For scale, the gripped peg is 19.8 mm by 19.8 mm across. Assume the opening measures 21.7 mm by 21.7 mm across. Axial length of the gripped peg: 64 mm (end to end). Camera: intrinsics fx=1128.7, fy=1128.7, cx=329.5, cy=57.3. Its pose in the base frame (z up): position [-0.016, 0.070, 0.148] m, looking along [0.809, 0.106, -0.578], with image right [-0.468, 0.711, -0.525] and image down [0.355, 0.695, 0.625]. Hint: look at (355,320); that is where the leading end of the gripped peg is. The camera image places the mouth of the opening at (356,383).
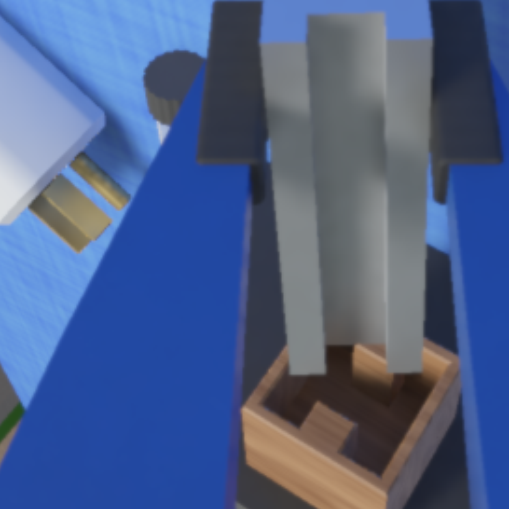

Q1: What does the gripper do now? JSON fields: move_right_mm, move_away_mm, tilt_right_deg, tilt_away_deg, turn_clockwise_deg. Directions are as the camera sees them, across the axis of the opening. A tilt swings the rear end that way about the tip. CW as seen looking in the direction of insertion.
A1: {"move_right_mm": 0.8, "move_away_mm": -6.4, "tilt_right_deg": 3, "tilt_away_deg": -9, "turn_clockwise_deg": 32}
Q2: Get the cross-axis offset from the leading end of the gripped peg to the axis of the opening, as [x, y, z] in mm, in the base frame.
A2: [-2.0, 3.1, 5.3]
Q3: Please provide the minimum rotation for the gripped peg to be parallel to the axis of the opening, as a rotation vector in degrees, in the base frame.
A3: [-3, 5, -7]
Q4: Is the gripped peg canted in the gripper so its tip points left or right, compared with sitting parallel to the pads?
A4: Right
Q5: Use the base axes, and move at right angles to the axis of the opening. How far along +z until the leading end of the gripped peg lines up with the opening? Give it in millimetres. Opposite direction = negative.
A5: 5
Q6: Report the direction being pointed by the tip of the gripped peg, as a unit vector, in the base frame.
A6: [0.77, 0.63, 0.11]
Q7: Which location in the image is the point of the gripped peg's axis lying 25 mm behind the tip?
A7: (351,209)
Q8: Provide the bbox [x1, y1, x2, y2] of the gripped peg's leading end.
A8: [290, 270, 421, 374]
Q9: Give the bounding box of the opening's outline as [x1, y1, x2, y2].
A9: [266, 306, 444, 468]
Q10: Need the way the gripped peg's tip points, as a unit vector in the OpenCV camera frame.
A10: [0.03, 0.78, 0.63]
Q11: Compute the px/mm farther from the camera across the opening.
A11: 5.9
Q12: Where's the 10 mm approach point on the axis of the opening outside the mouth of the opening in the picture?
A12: (358,353)
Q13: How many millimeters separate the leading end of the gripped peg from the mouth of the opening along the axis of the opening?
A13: 9 mm
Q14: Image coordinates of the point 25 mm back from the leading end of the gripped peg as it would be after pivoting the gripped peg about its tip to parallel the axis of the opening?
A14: (360,231)
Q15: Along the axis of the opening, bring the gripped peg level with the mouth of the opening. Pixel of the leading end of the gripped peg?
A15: (353,346)
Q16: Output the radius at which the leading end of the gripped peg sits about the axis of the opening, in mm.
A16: 6
